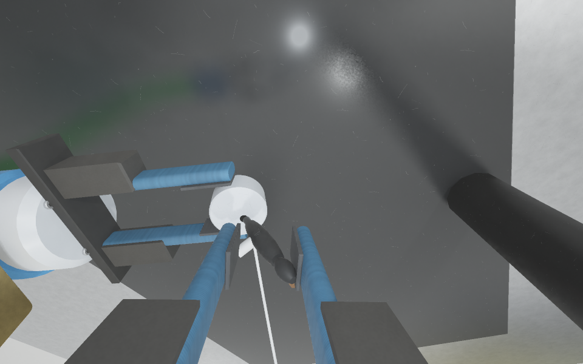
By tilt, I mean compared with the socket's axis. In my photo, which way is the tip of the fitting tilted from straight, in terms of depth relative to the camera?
Away from the camera
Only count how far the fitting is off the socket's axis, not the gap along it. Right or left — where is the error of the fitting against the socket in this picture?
Right
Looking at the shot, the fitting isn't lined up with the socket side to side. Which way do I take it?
Left
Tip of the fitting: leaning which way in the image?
Left
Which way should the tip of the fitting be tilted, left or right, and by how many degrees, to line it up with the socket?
Right, 19 degrees
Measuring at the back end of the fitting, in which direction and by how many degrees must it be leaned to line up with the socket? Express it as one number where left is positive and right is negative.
+19°
